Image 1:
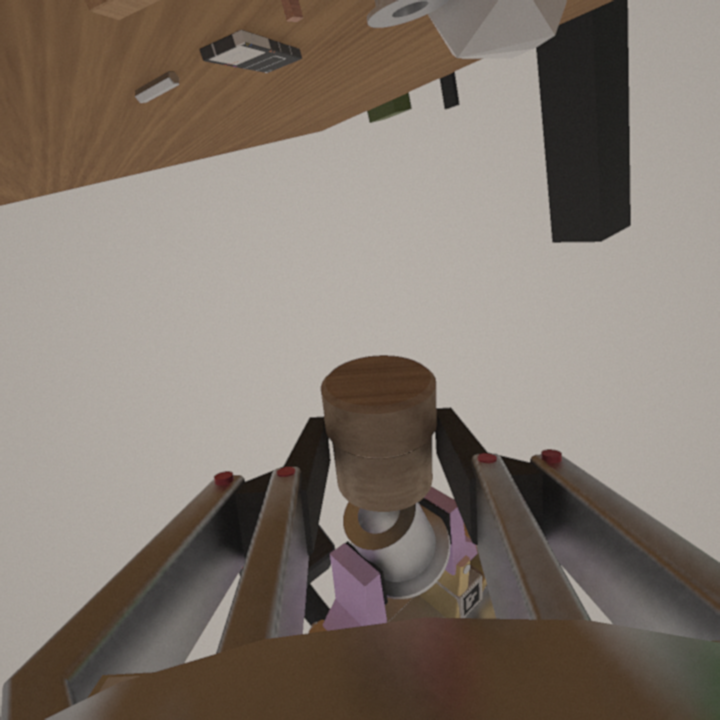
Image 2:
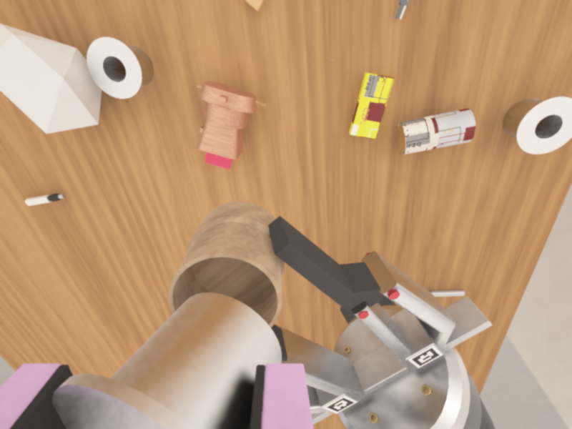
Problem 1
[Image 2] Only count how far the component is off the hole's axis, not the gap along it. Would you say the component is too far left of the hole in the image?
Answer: No
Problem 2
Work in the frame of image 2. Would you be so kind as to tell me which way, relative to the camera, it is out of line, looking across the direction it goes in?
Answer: Toward the camera
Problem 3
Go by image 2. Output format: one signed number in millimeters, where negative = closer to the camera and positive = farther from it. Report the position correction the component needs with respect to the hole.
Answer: 1.8
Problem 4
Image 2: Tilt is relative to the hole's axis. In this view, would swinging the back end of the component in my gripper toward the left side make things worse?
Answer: Yes
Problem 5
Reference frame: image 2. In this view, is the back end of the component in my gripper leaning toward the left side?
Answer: Yes
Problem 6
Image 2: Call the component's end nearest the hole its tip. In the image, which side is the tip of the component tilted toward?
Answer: Right
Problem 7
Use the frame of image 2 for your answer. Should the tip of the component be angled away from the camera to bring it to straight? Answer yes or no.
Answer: yes
